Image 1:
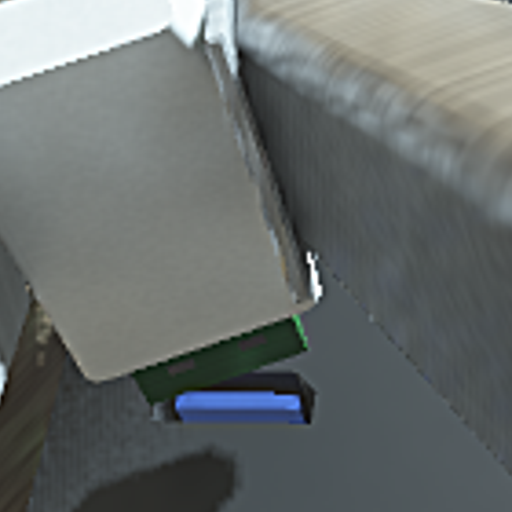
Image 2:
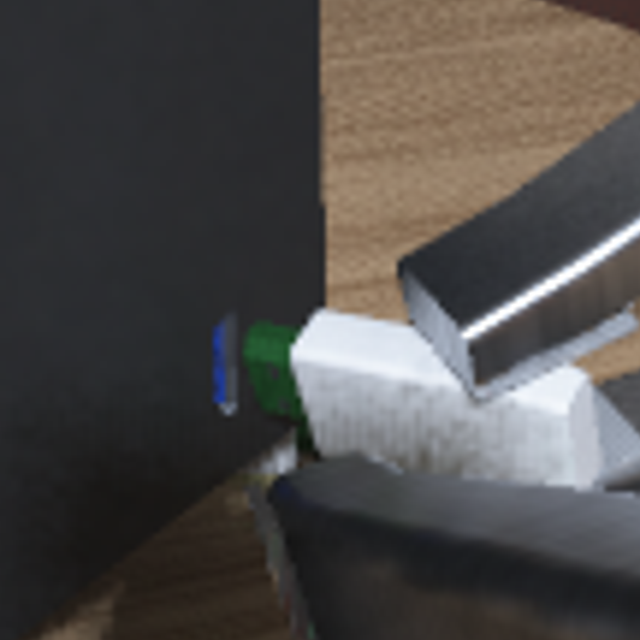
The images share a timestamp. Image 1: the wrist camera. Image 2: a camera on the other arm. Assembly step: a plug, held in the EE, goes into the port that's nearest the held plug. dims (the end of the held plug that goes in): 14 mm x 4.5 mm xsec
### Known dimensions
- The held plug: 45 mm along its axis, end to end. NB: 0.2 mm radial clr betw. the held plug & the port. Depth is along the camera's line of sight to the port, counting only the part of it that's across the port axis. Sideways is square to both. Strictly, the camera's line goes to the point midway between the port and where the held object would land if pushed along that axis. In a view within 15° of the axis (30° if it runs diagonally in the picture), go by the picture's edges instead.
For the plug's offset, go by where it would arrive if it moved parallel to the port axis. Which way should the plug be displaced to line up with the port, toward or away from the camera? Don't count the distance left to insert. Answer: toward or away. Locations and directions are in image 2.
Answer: away

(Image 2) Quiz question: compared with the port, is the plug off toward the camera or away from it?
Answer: Toward it

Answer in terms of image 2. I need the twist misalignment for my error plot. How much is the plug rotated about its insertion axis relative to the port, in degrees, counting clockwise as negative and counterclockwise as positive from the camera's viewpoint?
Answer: 22°

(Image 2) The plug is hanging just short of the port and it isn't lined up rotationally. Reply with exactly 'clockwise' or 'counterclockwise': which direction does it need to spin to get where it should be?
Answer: clockwise
